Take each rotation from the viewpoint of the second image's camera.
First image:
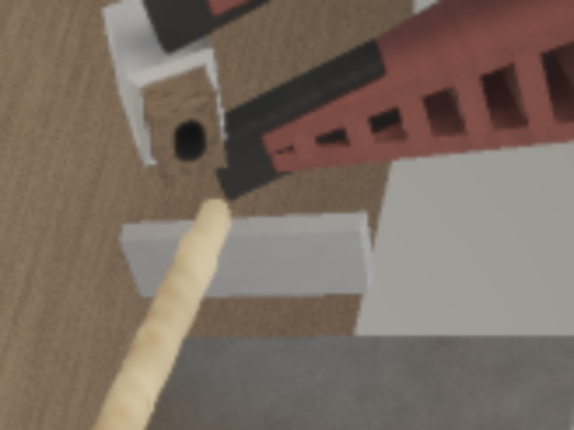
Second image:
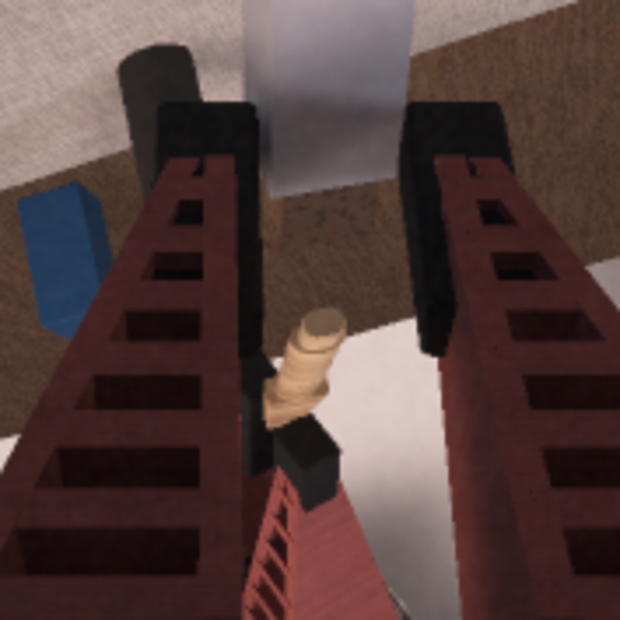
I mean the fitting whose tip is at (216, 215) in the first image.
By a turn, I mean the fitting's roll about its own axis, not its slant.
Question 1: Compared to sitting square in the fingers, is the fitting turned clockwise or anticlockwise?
clockwise
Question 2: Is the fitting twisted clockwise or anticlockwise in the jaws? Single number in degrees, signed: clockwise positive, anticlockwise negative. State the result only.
+23
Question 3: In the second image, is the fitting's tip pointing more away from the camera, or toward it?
toward
